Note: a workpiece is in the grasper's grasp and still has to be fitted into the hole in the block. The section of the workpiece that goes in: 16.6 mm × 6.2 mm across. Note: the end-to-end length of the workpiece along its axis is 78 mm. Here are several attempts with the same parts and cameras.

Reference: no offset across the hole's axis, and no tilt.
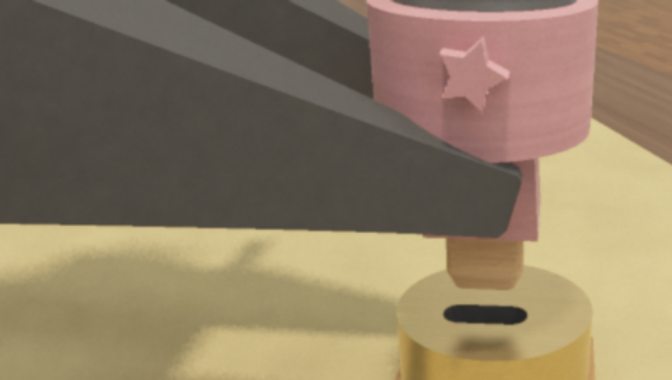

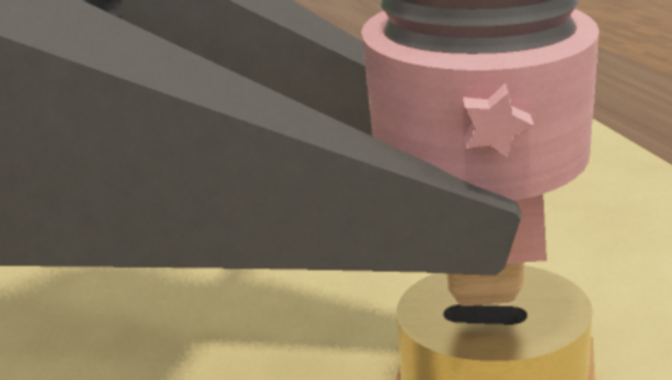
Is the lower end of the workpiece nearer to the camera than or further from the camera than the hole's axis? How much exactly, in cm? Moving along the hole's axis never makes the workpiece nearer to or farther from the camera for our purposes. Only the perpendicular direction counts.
0.0 cm

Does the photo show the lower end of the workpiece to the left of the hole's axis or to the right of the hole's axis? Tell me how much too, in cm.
0.0 cm

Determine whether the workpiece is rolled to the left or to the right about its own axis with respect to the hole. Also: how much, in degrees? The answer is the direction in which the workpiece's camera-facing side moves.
Right, 10.5°
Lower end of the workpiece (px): (486, 297)
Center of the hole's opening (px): (485, 314)

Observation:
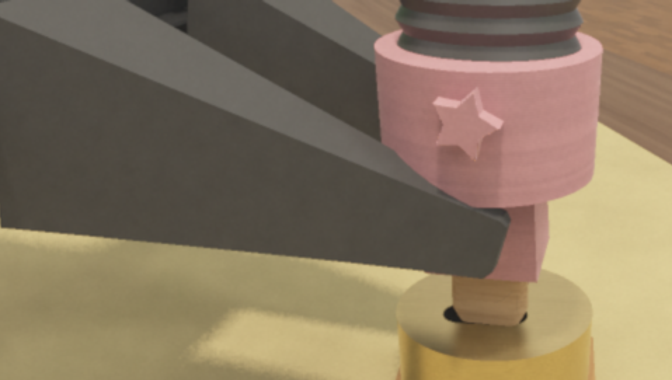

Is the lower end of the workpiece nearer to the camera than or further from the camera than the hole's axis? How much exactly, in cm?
Nearer, 0.2 cm

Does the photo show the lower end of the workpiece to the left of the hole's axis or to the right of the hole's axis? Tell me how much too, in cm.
Right, 0.1 cm

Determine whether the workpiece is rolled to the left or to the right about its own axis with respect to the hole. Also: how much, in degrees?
Left, 5.8°
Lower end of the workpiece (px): (490, 318)
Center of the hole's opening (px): (485, 314)

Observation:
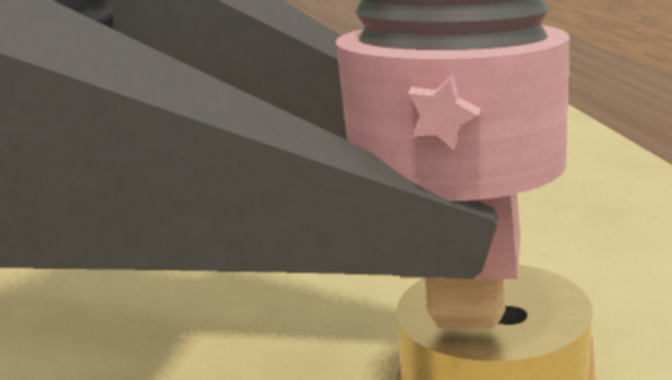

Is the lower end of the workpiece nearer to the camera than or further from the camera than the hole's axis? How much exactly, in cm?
Nearer, 0.7 cm

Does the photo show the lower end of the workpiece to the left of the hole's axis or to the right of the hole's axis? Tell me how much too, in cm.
Left, 0.4 cm

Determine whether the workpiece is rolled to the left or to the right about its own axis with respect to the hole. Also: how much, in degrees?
Right, 0.9°
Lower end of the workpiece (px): (466, 323)
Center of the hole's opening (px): (485, 314)

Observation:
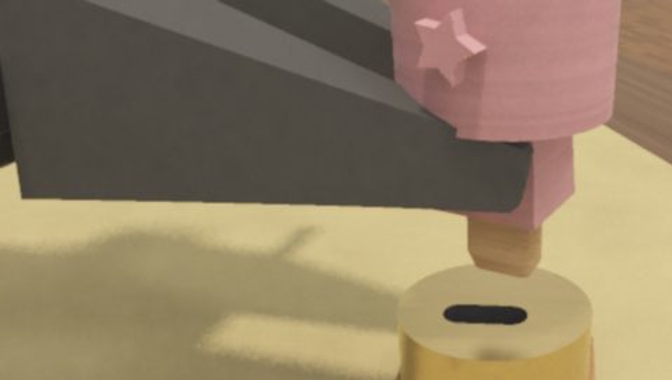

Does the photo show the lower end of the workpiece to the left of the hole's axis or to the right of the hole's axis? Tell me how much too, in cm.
Right, 0.4 cm

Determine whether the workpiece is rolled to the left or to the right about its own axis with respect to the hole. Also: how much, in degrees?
Left, 22.1°
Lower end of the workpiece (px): (503, 268)
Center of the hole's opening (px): (485, 314)

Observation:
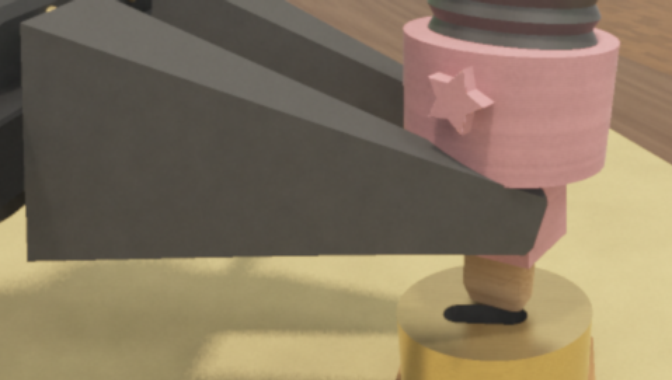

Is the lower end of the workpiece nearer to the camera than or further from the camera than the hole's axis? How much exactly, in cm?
Further, 0.5 cm

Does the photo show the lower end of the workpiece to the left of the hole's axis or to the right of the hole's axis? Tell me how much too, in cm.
Right, 0.3 cm

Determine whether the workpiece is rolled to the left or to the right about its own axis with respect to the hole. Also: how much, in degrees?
Left, 21.5°
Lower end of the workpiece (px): (496, 301)
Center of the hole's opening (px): (485, 314)

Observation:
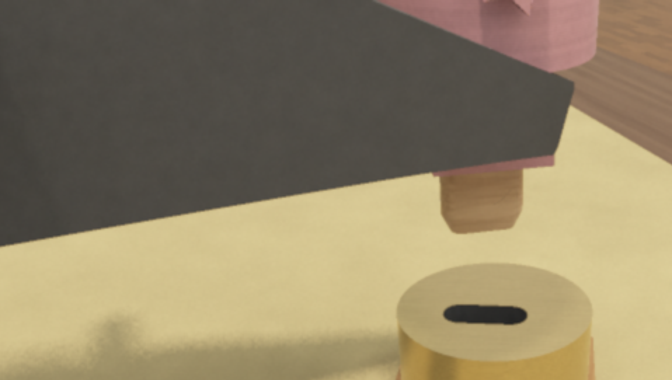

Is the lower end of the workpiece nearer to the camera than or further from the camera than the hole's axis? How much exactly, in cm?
Nearer, 0.5 cm

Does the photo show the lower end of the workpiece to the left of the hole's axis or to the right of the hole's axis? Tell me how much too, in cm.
Left, 0.1 cm

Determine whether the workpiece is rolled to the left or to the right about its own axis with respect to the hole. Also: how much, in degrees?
Right, 18.9°
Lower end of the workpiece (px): (482, 226)
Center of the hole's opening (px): (485, 314)

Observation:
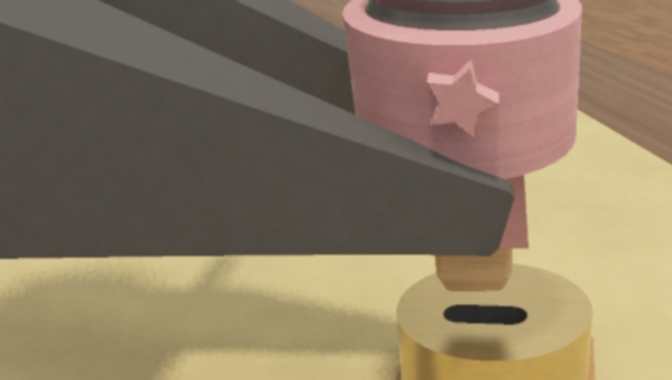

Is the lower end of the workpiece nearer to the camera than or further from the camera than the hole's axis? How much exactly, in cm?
0.0 cm

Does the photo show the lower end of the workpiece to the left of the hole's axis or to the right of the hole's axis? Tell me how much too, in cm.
Left, 0.2 cm

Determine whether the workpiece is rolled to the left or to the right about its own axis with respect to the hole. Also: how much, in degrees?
Right, 3.9°
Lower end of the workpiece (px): (475, 285)
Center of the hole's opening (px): (485, 314)
